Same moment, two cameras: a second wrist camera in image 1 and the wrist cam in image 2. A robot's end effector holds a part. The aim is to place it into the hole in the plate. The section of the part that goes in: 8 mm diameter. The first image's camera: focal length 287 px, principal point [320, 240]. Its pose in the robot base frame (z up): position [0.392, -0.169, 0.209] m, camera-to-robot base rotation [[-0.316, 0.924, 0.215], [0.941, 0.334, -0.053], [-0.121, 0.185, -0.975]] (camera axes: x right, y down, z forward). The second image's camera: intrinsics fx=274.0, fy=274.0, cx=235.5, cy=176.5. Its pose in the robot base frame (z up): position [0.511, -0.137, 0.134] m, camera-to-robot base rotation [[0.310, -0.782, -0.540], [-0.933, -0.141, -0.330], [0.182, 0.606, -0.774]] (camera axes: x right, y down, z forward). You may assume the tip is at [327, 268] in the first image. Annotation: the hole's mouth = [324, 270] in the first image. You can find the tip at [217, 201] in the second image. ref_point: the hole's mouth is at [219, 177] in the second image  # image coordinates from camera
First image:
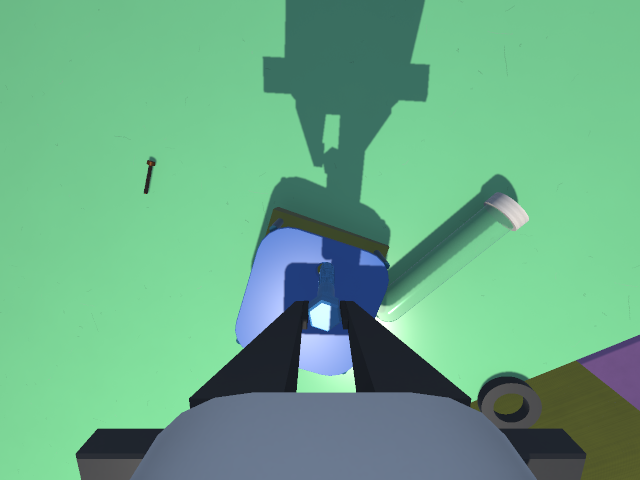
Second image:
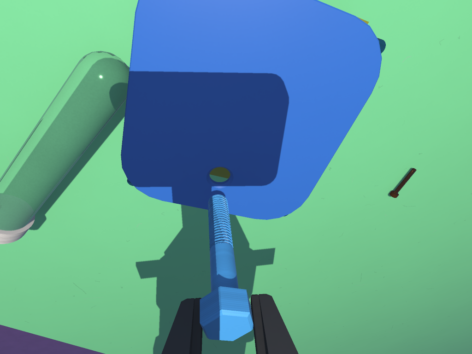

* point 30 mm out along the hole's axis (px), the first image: [325, 290]
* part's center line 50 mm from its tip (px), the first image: [324, 315]
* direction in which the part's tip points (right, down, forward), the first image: [0.04, -0.28, 0.96]
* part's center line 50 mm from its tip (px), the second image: [227, 323]
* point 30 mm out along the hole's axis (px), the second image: [221, 230]
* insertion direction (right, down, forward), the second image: [-0.06, -0.58, 0.81]
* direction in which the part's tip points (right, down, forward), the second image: [-0.11, -0.54, 0.84]
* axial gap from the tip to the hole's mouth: 10 mm
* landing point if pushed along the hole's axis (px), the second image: [217, 186]
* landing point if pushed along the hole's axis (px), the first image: [326, 263]
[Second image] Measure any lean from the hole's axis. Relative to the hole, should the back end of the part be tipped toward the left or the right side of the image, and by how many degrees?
Toward the left side, 2.5 degrees
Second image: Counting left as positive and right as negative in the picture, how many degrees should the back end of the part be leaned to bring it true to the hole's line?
2.5°
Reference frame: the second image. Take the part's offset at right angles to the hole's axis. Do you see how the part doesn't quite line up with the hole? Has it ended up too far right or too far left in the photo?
It's ended up too far left.
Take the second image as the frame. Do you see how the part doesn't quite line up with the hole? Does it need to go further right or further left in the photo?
It needs to go further right.
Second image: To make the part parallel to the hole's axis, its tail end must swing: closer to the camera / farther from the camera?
farther
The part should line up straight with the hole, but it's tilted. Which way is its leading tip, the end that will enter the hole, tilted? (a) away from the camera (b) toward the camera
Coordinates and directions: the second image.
a
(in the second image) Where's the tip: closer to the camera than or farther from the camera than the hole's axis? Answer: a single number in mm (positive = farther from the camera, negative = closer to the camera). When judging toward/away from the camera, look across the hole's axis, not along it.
5
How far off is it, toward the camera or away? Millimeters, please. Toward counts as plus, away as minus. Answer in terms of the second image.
-5 mm
